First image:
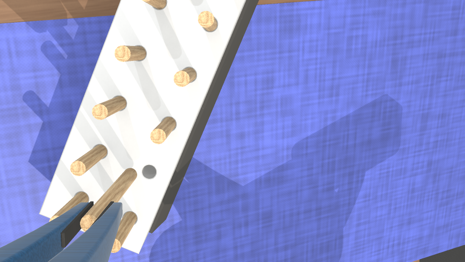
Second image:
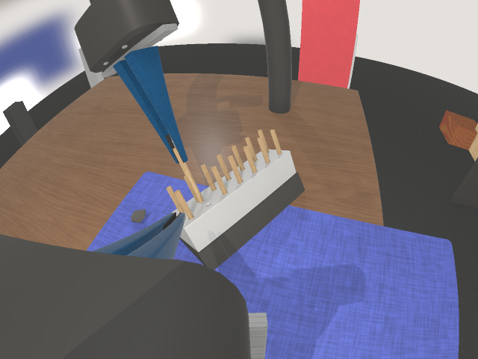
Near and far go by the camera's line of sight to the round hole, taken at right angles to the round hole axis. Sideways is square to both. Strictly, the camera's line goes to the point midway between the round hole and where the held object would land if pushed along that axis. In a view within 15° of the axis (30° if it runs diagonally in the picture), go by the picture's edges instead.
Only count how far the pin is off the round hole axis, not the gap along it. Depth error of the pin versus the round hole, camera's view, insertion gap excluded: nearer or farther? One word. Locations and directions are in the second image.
farther

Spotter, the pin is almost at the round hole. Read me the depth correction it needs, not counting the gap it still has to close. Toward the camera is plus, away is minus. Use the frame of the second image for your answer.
+5.5 mm

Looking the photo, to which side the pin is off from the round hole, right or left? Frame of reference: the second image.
Left

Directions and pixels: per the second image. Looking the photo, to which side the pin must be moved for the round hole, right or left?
Right

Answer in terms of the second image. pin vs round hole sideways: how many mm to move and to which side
5.1 mm, right
